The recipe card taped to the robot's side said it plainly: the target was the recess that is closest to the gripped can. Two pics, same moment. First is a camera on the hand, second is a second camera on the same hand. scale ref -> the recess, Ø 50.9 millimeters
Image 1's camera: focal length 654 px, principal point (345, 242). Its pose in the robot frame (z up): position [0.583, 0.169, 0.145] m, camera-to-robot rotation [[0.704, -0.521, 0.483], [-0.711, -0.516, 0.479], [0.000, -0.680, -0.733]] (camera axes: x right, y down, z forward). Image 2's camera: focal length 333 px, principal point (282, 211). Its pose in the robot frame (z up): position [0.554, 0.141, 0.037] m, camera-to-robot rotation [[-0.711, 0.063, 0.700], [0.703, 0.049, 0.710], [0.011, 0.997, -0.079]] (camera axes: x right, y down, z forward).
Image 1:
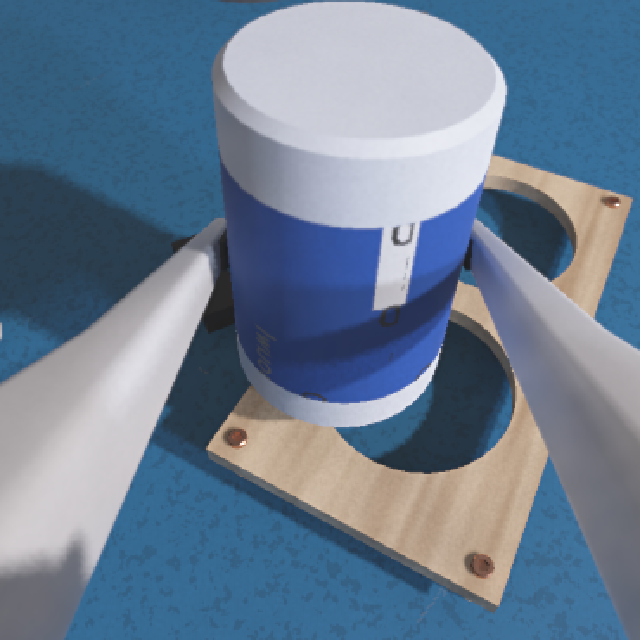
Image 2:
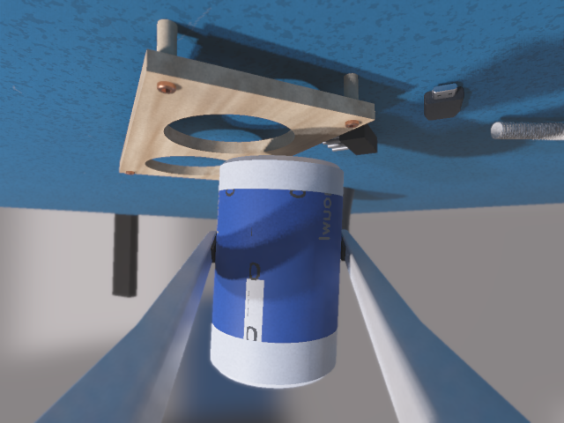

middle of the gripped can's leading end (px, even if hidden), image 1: (338, 342)
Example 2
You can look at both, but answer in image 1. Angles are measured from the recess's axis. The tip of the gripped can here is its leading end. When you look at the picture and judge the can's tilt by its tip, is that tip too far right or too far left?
The tip is too far left.
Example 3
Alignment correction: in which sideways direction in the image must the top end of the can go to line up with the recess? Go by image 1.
Left
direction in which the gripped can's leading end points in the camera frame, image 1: [-0.06, 0.72, 0.70]
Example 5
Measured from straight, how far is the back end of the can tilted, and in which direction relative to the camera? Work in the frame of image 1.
3°, away from the camera
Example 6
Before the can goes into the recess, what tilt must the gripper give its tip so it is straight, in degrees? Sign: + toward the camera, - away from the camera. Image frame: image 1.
-3°
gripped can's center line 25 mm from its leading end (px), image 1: (343, 274)
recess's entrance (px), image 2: (231, 137)
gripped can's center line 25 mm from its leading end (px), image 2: (279, 227)
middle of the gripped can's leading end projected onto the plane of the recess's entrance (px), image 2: (281, 139)
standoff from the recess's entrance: 11.0 mm
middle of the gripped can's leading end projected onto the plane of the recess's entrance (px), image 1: (338, 366)
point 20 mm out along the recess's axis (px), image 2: (231, 187)
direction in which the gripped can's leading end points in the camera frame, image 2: [0.05, -1.00, 0.03]
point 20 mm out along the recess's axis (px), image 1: (423, 333)
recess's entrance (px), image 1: (416, 378)
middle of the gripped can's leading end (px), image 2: (282, 166)
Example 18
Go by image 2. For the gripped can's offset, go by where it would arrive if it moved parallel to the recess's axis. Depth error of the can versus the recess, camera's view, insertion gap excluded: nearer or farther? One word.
farther
